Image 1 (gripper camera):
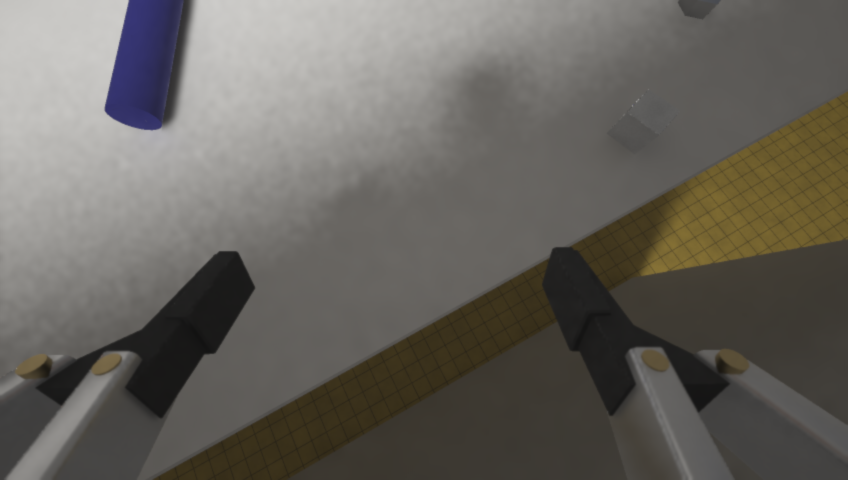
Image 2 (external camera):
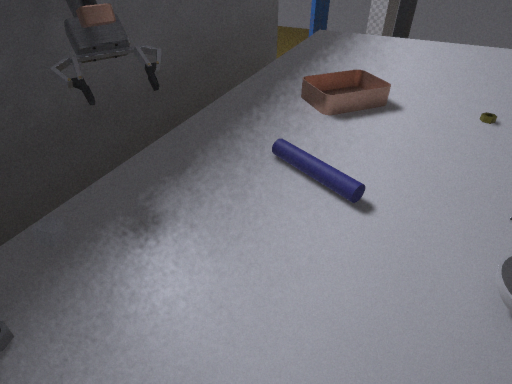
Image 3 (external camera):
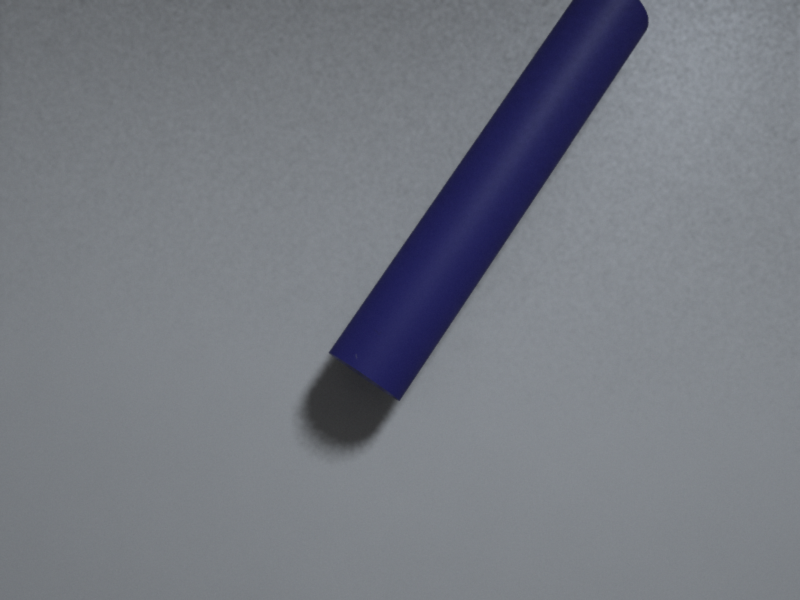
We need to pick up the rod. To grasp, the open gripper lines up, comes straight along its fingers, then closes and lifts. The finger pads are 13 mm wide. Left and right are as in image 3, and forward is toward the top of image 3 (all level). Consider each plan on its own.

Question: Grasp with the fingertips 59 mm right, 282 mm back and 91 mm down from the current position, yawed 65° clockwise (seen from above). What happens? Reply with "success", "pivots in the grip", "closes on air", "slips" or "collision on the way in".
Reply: collision on the way in

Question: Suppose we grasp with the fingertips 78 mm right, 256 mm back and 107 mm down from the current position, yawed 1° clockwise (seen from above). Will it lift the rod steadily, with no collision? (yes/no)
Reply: yes

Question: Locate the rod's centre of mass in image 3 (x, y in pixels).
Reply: [494, 185]

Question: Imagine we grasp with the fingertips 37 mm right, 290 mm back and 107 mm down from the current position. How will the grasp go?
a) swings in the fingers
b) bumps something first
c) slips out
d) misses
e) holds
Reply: e

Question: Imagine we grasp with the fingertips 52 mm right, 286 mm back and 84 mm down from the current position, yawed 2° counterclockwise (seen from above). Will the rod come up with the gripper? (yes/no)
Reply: no

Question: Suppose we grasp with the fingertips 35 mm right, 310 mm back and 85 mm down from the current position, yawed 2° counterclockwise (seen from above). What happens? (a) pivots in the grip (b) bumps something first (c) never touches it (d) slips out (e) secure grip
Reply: d

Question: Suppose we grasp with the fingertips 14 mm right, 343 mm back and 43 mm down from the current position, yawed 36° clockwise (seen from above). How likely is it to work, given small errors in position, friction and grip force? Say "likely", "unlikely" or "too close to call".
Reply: unlikely

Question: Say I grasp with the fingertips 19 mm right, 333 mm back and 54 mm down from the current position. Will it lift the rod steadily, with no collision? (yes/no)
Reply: no

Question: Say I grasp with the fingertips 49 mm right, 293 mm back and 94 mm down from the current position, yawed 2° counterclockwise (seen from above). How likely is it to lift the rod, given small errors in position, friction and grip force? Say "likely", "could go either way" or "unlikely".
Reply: could go either way
